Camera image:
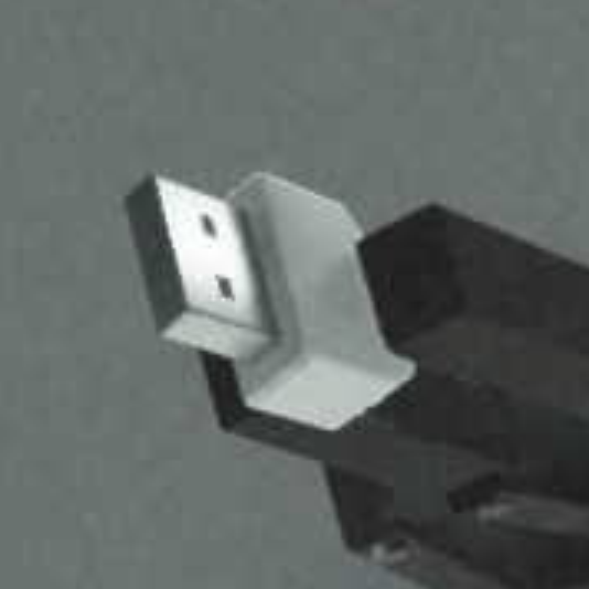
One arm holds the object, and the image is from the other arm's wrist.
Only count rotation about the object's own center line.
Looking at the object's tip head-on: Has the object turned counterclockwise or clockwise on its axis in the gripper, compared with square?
Counterclockwise

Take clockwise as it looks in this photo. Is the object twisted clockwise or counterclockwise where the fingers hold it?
Counterclockwise
